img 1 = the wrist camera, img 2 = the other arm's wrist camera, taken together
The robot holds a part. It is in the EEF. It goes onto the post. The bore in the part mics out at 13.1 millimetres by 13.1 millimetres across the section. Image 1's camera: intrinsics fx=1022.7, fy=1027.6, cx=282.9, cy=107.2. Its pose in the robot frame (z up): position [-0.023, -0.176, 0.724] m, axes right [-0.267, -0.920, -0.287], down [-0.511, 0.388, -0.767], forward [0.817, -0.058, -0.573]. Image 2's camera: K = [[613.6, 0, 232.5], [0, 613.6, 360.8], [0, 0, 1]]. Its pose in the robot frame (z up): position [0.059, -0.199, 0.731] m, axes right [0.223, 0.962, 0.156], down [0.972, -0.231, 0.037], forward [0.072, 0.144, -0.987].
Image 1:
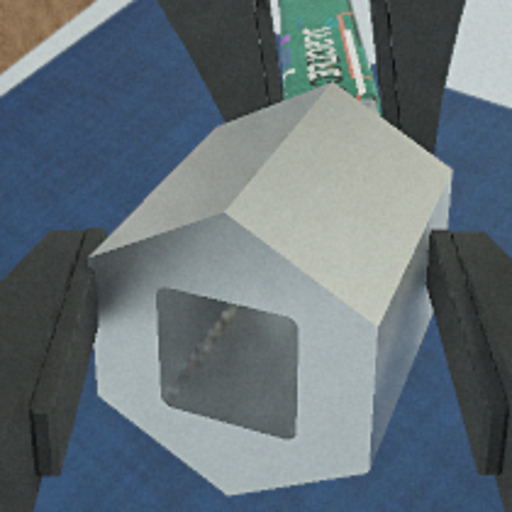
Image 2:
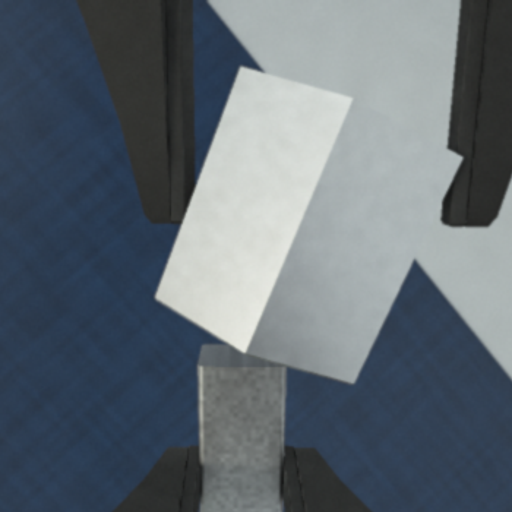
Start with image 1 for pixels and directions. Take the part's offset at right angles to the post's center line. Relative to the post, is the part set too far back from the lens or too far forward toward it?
Too far forward toward the lens, 9.8 mm.
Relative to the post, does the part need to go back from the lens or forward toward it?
Back from the lens, 9.8 mm.
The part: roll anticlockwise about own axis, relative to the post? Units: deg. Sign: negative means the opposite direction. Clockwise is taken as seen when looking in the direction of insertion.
-9
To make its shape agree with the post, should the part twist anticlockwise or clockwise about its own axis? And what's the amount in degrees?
Anticlockwise, 9°
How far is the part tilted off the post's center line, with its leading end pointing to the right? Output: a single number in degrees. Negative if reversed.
22
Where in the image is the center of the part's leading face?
(329, 208)
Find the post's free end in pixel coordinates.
(354, 254)
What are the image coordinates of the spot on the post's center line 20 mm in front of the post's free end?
(371, 356)
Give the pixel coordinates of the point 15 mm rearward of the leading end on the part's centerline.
(280, 282)
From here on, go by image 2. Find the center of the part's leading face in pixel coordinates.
(259, 331)
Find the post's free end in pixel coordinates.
(241, 355)
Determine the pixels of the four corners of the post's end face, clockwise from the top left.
(202, 344), (280, 344), (287, 366), (197, 366)
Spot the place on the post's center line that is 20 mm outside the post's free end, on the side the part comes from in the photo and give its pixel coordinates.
(242, 219)
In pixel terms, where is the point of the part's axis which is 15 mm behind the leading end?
(305, 224)
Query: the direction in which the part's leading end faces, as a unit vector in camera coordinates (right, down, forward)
[-0.37, 0.89, 0.26]
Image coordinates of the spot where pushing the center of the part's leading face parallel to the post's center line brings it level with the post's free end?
(259, 373)
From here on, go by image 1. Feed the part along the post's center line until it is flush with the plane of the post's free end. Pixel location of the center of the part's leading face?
(325, 183)
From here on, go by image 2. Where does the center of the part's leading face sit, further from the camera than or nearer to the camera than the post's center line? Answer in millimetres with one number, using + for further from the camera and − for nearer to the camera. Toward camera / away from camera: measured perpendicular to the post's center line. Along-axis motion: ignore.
-9.7
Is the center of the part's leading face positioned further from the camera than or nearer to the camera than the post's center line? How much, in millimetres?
Nearer, 9.7 mm
